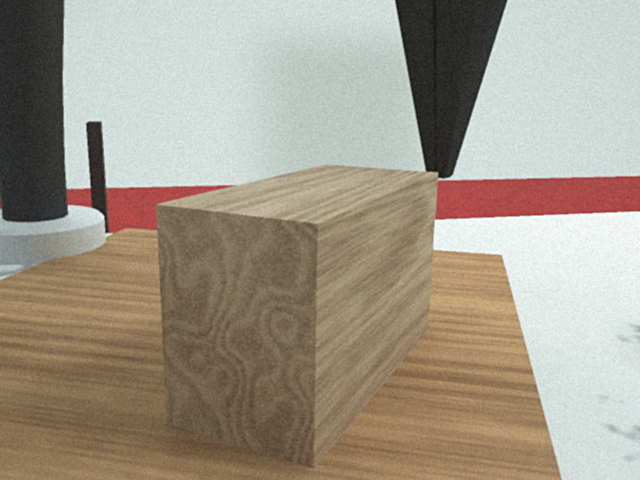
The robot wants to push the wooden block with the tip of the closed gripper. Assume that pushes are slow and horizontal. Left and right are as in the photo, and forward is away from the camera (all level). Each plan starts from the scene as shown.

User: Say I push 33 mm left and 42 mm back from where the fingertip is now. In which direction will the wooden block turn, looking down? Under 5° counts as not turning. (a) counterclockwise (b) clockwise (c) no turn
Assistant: c

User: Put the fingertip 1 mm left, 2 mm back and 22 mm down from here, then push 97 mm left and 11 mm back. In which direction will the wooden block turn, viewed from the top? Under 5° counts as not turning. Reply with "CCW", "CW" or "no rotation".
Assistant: CCW

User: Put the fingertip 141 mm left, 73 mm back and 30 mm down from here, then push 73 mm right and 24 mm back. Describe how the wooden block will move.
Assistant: It slides, and turns counterclockwise by about 30° (seen from above).

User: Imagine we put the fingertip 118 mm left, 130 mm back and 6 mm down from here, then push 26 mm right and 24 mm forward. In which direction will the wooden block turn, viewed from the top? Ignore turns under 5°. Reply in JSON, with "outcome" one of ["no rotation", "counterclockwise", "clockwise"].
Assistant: {"outcome": "no rotation"}
